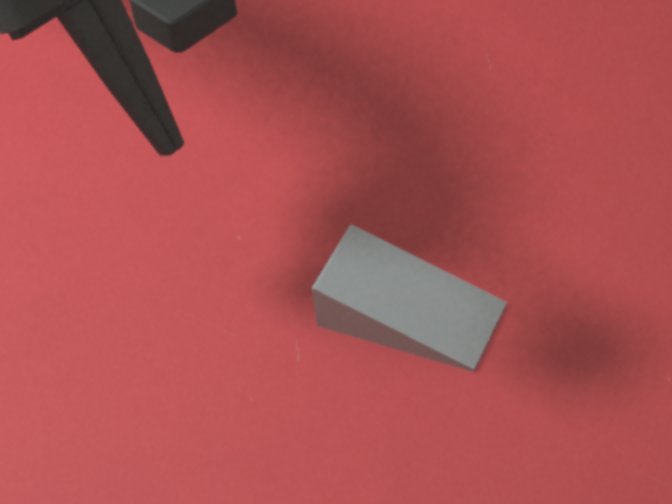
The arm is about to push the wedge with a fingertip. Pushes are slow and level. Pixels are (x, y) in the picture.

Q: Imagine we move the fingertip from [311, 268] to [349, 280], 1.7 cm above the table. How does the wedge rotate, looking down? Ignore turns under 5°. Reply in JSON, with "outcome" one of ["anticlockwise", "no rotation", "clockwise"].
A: {"outcome": "no rotation"}
